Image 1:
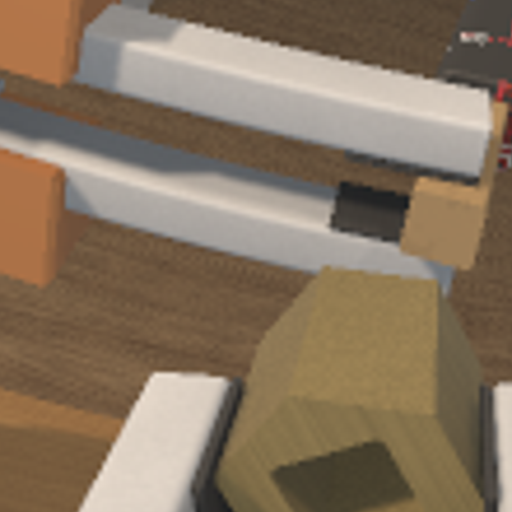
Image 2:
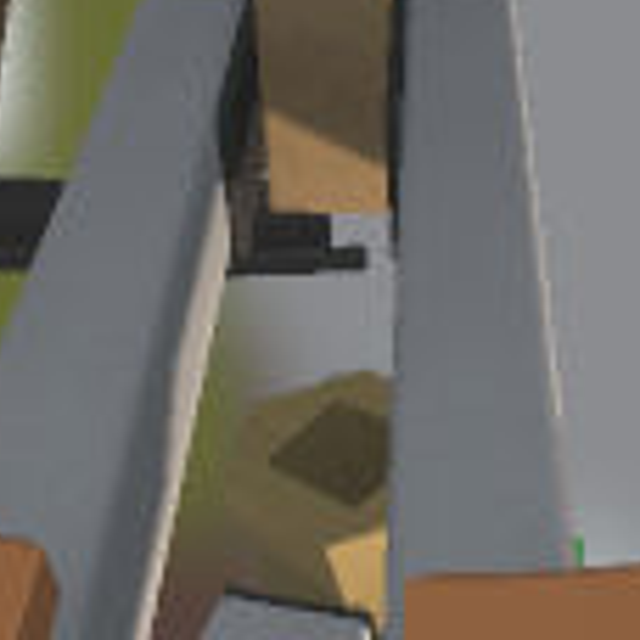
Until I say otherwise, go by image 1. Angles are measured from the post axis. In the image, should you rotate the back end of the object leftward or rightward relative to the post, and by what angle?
Leftward, 6°
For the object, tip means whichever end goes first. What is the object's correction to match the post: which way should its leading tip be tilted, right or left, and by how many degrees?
Right, 6 degrees
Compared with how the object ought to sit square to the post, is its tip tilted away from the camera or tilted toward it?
Away from the camera
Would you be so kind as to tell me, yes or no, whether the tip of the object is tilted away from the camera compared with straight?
Yes
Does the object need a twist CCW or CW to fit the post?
It needs a 36° twist CW.
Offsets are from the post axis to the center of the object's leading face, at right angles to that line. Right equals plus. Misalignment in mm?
-3.2 mm
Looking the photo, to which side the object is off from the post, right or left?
Left
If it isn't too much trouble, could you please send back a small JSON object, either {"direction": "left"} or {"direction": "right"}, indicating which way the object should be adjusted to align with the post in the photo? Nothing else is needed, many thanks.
{"direction": "right"}
